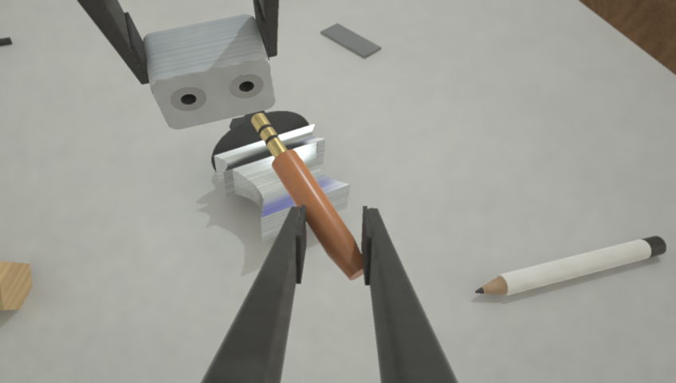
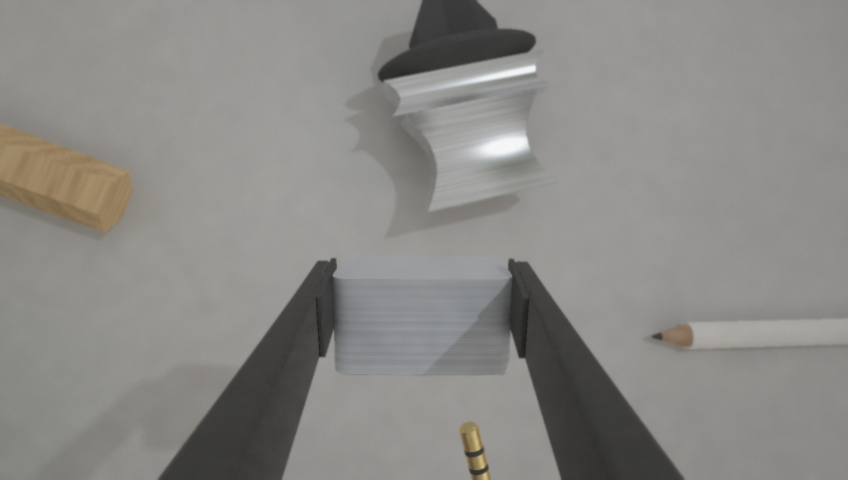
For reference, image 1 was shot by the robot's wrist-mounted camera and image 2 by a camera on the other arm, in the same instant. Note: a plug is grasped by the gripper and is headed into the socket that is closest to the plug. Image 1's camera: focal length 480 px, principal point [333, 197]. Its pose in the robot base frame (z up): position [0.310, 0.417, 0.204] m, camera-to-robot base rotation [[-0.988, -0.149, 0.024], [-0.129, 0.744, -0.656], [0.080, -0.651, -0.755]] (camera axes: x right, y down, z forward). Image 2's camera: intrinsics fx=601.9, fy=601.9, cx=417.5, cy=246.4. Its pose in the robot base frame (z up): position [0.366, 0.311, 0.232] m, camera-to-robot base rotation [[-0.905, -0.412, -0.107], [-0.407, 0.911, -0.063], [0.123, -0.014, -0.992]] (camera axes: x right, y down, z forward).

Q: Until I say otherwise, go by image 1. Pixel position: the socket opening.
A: [246, 86]
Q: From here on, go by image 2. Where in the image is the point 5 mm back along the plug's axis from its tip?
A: [474, 450]
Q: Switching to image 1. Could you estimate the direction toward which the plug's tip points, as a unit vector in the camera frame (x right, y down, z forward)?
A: [-0.51, -0.76, 0.40]
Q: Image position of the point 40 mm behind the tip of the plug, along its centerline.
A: [344, 251]
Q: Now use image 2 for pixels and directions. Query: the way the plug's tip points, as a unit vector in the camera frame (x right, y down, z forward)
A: [-0.24, -0.95, -0.17]
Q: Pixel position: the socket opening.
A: [466, 357]
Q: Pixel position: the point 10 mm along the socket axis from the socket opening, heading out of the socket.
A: [465, 411]
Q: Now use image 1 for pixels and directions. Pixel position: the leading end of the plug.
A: [256, 116]
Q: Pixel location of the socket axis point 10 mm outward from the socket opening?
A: [255, 116]
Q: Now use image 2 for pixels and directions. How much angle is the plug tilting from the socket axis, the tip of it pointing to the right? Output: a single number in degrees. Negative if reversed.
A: -14.1
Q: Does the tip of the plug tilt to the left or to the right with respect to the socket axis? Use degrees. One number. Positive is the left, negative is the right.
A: 14.1
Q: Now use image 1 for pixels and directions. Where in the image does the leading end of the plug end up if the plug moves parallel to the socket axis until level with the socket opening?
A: [246, 81]
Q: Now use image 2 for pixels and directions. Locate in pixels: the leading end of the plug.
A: [467, 425]
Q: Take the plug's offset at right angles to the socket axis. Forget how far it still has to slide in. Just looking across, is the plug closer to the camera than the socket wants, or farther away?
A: closer
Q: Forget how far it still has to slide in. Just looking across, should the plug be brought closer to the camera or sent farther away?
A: farther away
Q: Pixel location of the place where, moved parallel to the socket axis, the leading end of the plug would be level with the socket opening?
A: [469, 361]
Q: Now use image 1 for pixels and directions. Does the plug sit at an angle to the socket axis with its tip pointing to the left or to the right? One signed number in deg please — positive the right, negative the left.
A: -14.1
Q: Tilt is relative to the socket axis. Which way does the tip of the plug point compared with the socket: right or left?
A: Left
